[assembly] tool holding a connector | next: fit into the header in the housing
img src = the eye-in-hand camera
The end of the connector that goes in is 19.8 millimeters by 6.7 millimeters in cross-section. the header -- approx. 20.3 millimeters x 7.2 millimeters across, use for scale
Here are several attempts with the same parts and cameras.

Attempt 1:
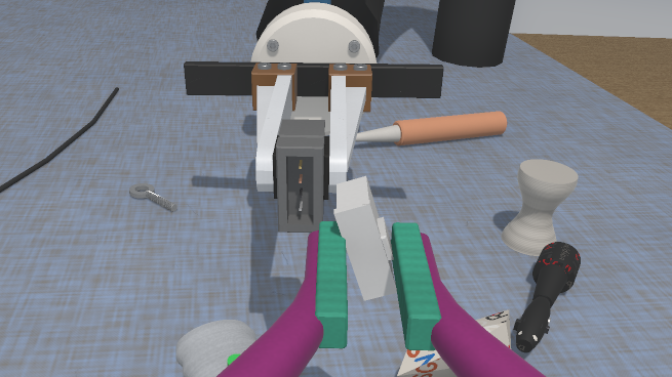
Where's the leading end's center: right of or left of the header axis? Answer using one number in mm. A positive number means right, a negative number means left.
16
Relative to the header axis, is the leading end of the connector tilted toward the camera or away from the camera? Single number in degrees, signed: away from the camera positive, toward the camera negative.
0
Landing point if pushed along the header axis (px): (359, 168)
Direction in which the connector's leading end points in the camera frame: [0.03, -0.47, 0.88]

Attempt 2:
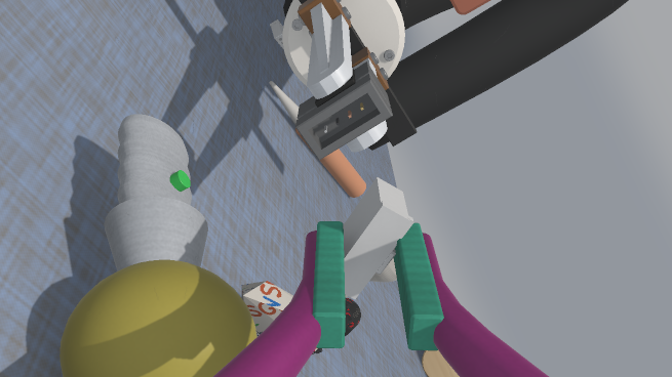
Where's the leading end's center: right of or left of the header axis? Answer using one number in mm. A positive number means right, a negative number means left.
4
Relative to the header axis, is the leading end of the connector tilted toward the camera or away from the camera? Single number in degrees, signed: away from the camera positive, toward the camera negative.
0
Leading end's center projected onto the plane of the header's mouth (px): (357, 140)
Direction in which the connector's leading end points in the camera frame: [0.03, -0.47, 0.88]
